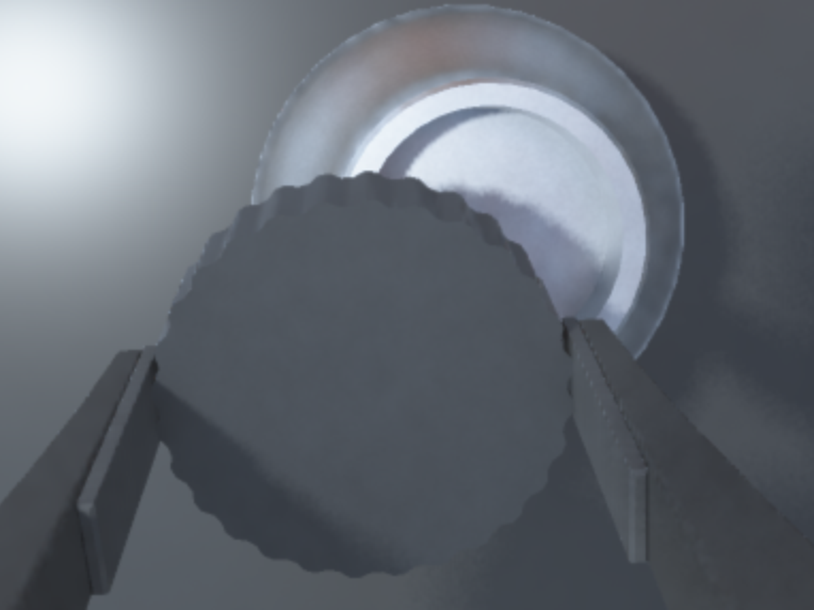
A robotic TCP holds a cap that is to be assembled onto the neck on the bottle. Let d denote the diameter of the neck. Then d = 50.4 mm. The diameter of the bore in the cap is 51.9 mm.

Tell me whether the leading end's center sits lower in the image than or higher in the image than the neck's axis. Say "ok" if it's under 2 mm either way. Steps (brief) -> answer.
Leading end at [361, 356], neck at [491, 236]
Gap along the axis ≈ 10.9 mm
Pushed straight on, it lands at [361, 341]
Its miss has a component of 105.0 px toward the bottom of the picture
Scale that way ≈ 6.41 px/mm
Offset = 105.0 / 6.41 = 16.4 mm
Final answer: Lower
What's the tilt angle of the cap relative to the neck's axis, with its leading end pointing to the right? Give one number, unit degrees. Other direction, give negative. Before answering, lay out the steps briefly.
Leading end at [361, 356]
10 mm back along its center line: [362, 393]
If it were straight, that would be at [361, 371]
The difference has a component of 0.4 px to the right
At about 7.39 px/mm, that's 0.4 / 7.39 = 0.1 mm
Its back end leans asin(0.1 / 10) = 1° that way, so its leading end points to the left
Final answer: -1
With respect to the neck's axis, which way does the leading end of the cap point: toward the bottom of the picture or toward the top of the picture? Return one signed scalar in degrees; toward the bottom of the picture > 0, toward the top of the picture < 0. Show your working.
Leading end at [361, 356]
10 mm back along its center line: [362, 393]
If it were straight, that would be at [361, 371]
The difference has a component of 22.0 px toward the bottom of the picture
At about 7.47 px/mm, that's 22.0 / 7.47 = 2.9 mm
Its back end leans asin(2.9 / 10) = 17° that way, so its leading end points toward the top of the picture
Final answer: -17
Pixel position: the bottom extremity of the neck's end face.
[492, 391]
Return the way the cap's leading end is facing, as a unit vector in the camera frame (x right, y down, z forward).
[0.01, -0.26, 0.97]
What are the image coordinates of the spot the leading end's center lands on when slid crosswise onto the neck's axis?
[501, 243]
